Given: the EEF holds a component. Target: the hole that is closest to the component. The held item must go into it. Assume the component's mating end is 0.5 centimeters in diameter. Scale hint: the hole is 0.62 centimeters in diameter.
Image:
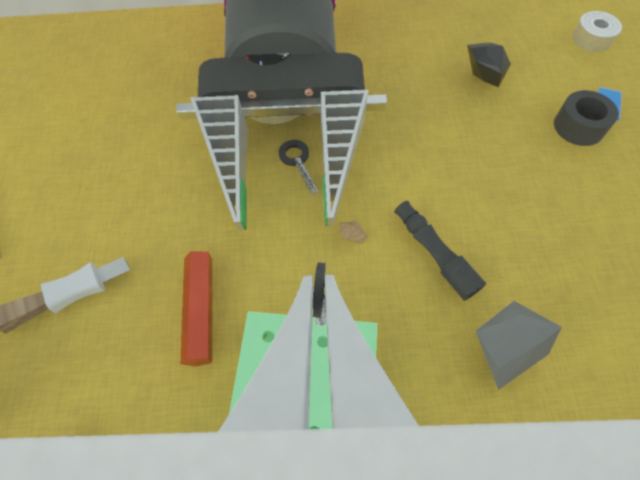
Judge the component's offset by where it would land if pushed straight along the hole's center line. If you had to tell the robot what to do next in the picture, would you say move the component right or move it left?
I'd say move it right.
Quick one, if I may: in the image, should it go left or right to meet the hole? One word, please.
right
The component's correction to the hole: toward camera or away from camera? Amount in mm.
Toward camera, 1.8 mm.
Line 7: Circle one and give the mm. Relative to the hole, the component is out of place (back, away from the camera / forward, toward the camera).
Back, away from the camera, 1.8 mm
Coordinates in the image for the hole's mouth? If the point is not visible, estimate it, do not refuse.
x=323, y=341
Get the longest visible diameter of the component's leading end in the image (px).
11 px
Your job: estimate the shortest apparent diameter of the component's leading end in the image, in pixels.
10 px
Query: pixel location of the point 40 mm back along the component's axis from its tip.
x=319, y=284
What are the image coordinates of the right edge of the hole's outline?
x=329, y=341
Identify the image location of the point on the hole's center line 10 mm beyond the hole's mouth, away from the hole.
x=323, y=335
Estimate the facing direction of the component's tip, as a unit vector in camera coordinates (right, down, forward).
[0.02, 0.48, 0.87]
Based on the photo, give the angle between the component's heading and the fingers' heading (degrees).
38 degrees
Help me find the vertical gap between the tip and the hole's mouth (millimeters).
25.2 mm
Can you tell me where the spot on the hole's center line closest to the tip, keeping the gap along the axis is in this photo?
x=322, y=325
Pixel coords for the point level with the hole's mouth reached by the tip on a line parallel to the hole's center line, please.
x=321, y=337
